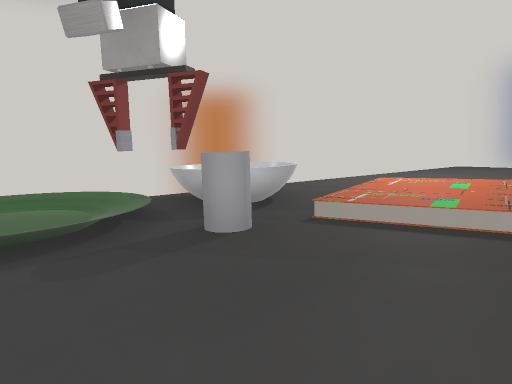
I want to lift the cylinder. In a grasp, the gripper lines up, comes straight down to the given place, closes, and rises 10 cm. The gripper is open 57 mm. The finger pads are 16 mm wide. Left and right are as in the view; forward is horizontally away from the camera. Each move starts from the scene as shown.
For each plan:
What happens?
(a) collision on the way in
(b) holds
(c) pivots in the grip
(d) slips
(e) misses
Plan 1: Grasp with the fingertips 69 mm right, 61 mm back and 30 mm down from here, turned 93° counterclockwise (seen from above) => b
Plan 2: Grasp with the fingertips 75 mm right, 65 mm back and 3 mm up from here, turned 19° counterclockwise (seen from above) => e
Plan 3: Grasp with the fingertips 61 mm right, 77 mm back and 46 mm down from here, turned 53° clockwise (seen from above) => d
